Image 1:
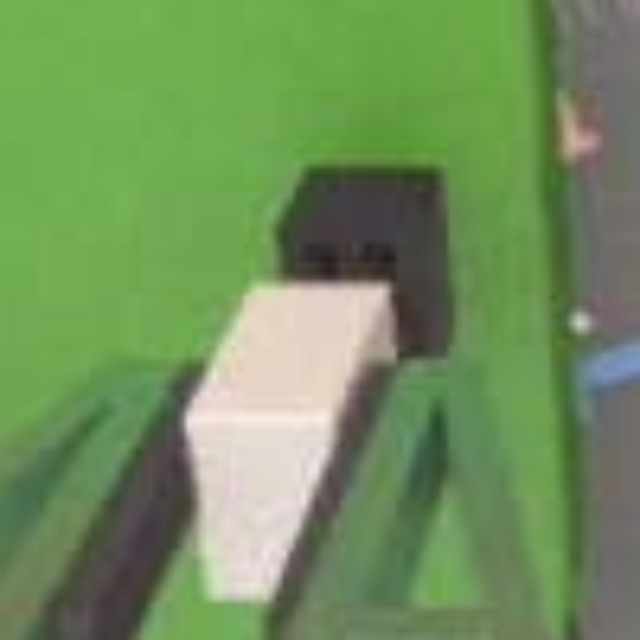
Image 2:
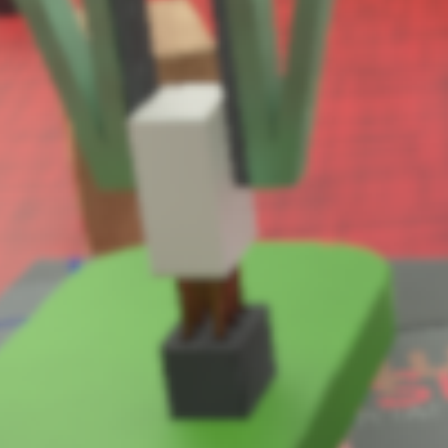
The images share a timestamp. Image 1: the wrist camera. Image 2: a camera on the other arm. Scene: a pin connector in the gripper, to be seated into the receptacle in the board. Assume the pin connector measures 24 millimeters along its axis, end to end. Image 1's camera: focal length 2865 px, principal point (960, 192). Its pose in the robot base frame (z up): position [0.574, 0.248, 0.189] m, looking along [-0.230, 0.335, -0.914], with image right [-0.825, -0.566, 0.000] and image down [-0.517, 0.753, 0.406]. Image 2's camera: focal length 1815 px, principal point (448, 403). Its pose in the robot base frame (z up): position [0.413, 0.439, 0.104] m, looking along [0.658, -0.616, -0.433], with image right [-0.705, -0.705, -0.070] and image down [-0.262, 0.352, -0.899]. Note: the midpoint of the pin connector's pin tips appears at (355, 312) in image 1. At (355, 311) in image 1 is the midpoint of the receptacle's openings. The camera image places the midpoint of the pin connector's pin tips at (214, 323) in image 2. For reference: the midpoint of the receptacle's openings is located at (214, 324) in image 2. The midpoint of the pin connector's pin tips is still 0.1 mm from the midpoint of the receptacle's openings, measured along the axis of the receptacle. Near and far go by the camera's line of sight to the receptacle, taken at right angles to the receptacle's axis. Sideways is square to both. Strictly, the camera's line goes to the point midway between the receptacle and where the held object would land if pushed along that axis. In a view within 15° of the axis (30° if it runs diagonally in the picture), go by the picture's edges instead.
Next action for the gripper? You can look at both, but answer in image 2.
It's lined up and straight, so guide it straight in.
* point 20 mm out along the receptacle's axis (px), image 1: (286, 471)
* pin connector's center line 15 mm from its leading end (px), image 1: (304, 429)
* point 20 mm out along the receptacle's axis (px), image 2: (190, 144)
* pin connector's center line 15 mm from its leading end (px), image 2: (196, 189)
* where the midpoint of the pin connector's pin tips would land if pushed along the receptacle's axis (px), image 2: (214, 324)
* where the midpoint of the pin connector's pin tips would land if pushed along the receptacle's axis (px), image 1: (355, 311)
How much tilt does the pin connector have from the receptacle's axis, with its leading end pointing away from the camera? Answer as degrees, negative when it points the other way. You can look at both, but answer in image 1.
0.0
